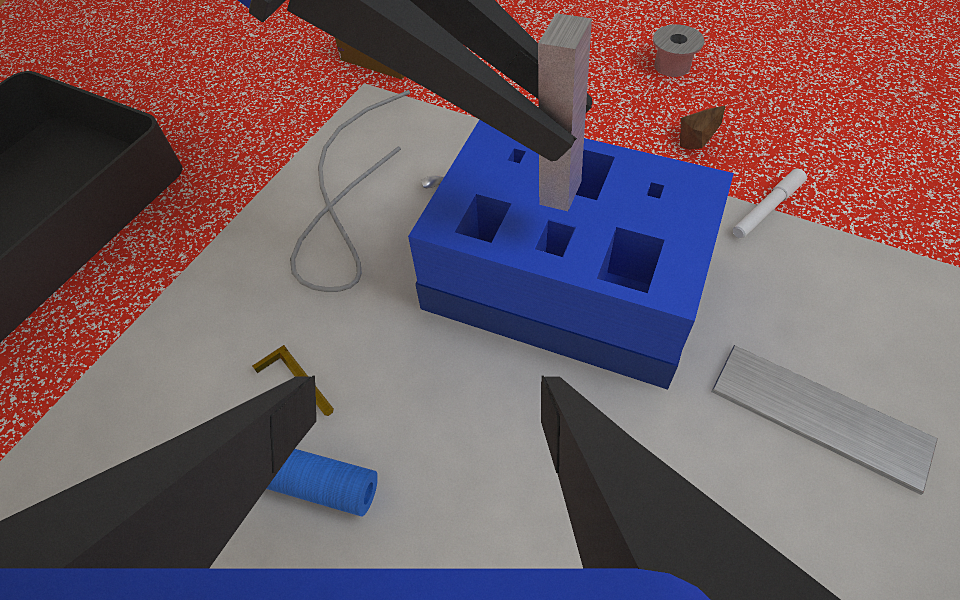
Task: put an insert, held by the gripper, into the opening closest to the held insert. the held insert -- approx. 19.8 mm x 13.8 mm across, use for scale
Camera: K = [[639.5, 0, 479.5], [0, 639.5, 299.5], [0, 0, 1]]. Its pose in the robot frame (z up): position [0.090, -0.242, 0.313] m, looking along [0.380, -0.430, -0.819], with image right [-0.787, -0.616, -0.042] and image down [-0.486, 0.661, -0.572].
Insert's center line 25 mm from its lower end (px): x=561, y=151
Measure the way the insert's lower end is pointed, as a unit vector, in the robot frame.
[-0.04, -0.01, -1.00]
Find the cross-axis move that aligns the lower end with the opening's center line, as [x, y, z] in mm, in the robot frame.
[0.4, 0.8, 0.0]
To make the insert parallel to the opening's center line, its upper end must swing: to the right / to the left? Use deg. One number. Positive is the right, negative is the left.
2
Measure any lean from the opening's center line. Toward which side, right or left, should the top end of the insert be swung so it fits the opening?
right
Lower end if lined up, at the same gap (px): x=558, y=193
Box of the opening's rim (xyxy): [534, 219, 575, 256]
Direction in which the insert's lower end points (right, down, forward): [0.08, 0.58, 0.81]
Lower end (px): x=560, y=193
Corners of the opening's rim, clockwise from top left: x=548, y=219, x=575, y=226, x=562, y=256, x=534, y=248
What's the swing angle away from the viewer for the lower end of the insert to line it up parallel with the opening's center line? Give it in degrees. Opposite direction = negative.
1
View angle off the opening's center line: 41 deg
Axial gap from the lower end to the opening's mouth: 31.2 mm
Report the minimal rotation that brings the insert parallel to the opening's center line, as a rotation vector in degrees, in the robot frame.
[1, -2, 0]
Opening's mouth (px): x=555, y=237
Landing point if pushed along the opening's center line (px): x=556, y=237
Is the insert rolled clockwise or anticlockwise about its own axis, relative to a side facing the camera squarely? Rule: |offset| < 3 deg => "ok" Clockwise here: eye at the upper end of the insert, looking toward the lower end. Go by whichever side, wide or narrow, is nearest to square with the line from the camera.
Clockwise
